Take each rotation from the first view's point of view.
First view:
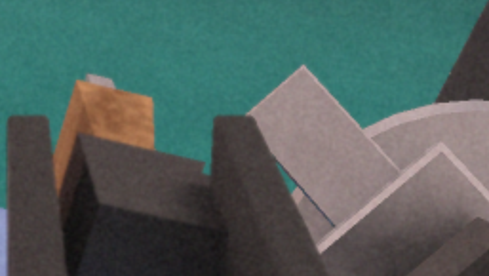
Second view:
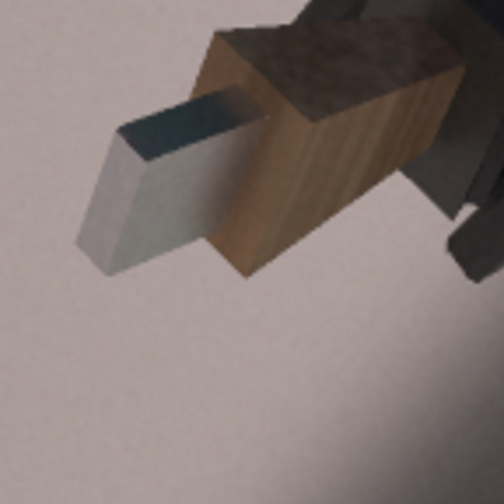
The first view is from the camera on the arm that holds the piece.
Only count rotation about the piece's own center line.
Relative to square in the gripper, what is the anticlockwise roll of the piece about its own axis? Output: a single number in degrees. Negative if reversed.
-15

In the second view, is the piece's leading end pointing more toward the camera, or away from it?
toward
